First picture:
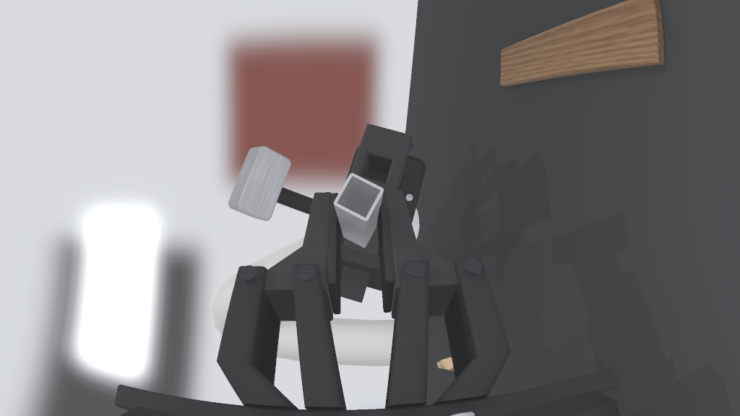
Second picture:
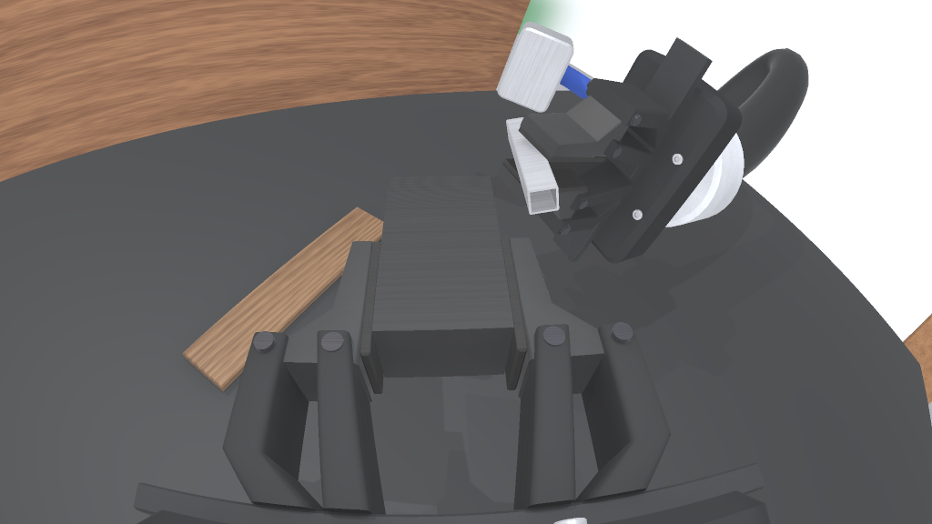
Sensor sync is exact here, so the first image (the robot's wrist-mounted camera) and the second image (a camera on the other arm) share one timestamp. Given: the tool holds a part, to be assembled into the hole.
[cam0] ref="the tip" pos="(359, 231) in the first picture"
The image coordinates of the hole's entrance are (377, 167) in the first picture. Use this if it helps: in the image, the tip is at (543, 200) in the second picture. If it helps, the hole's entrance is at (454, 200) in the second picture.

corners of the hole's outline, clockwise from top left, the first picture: (368, 152), (392, 159), (385, 181), (361, 175)
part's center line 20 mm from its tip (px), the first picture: (359, 220)
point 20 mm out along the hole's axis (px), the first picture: (378, 147)
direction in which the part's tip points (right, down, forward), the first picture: [-0.02, 0.26, 0.97]
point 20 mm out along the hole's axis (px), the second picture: (452, 164)
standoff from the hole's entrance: 1 mm
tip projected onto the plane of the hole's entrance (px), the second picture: (544, 202)
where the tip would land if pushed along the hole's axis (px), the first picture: (359, 231)
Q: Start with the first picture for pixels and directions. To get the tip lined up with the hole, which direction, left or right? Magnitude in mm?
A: 7 mm right
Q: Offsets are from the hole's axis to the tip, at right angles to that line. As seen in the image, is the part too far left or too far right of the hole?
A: Too far left
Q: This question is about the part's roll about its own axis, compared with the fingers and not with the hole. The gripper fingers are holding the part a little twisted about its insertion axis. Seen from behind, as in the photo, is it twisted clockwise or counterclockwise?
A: Clockwise
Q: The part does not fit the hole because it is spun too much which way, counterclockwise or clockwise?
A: clockwise
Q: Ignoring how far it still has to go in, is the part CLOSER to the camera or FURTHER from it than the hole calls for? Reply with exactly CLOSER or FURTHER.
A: CLOSER
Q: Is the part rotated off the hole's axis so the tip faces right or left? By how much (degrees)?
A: 1° left
